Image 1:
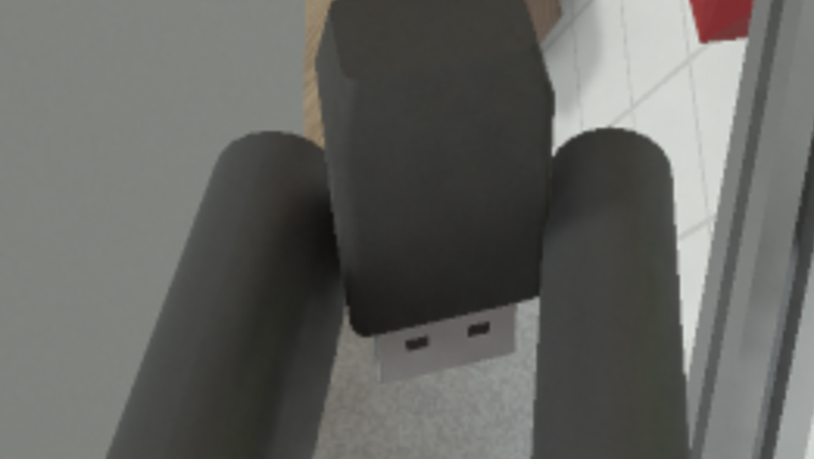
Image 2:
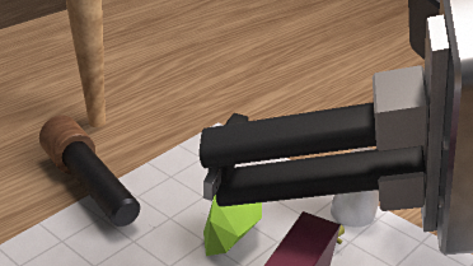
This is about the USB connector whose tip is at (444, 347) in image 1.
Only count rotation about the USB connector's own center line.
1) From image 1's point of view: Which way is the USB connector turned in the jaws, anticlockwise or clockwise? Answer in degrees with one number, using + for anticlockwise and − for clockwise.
16

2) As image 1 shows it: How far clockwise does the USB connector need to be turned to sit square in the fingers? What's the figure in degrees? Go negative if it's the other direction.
16

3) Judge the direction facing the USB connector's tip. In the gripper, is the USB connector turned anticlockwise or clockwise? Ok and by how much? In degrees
clockwise, 16 deg

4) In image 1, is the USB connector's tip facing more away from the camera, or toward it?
away

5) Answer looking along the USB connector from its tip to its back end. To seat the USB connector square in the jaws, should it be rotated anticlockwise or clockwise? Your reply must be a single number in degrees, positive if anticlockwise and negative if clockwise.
16
